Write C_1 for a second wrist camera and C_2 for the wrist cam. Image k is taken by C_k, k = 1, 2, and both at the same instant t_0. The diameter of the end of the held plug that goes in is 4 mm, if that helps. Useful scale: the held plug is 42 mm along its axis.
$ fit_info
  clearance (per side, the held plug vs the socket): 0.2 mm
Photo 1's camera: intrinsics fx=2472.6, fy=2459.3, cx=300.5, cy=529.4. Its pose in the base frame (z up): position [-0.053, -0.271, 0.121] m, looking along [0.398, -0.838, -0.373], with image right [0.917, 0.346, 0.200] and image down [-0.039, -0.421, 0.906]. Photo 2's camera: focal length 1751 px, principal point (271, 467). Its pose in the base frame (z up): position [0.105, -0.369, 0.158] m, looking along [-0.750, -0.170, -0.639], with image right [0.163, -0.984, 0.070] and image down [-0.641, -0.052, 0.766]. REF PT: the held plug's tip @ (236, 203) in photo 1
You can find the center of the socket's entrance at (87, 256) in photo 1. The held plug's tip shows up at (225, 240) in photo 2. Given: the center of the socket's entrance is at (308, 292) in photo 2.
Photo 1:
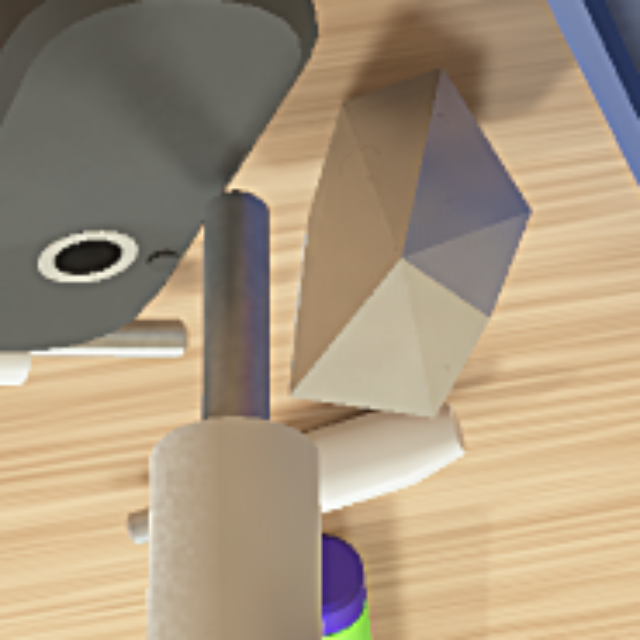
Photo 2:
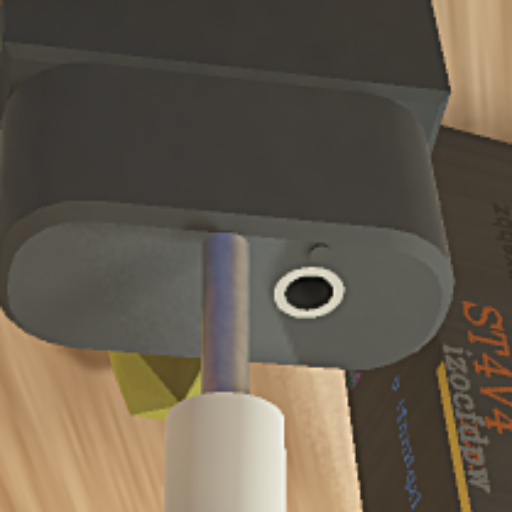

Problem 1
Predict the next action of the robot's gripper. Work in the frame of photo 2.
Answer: Tilt the held plug's tail end 4.2 degrees right and 11.6 degrees toward the camera, pivoting on its tip. Move the held plug 6.9 mm right and 8.6 mm away from the camera. Then guide it straight in.
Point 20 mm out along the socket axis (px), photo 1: (144, 544)
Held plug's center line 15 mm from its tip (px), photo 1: (235, 414)
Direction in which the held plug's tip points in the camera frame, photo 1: [-0.01, -0.88, 0.47]
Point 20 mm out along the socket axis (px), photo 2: (329, 461)
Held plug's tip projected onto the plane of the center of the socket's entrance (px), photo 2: (224, 229)
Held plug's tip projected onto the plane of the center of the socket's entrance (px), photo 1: (232, 184)
